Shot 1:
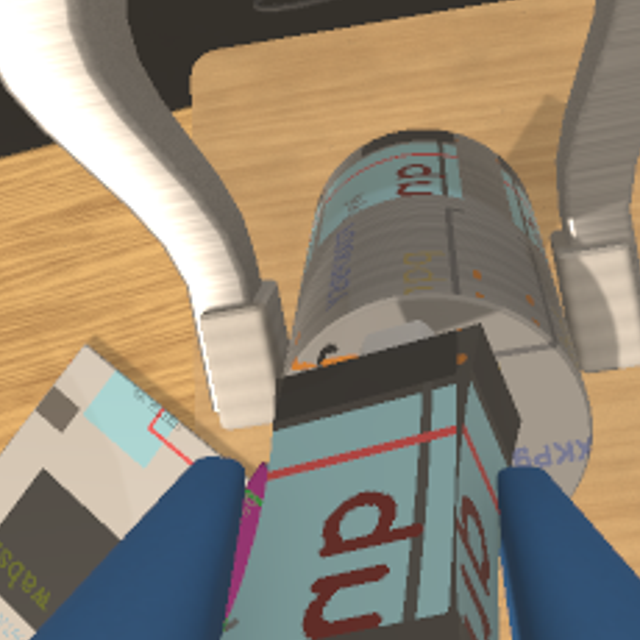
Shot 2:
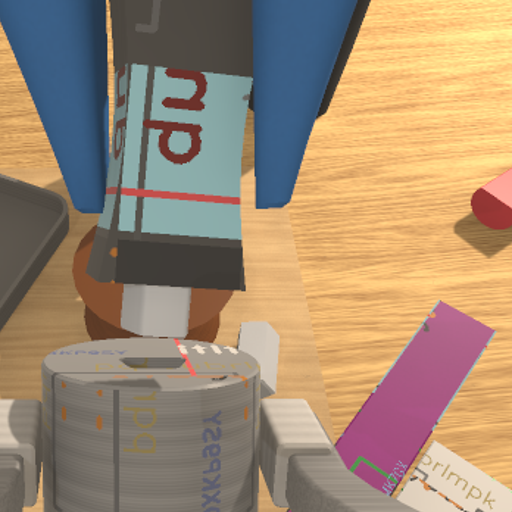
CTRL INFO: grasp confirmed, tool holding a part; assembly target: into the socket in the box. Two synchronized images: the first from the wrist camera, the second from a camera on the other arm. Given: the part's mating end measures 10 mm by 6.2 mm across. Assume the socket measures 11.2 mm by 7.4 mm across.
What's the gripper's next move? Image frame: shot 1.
Tilt the part's tail end 5° right, pivoting on its tip. Turn it 10° clockwise, as seen from its tail end. Move the part 2.1 mm right and 13.4 mm away from the camera. Then push it straight in.
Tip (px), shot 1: (403,351)
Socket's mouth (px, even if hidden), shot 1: (424,416)
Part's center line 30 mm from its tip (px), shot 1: (368,611)
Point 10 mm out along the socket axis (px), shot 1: (426,480)
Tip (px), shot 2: (158,332)
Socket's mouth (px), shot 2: (153,362)
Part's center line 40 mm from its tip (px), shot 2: (184,44)
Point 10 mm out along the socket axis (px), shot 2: (153,301)
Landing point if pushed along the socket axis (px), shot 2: (157,385)
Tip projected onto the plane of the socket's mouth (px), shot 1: (403,309)
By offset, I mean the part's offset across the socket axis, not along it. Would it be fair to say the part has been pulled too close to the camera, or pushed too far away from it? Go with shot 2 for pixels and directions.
pulled
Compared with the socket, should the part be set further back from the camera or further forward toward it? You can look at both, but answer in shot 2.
Further back
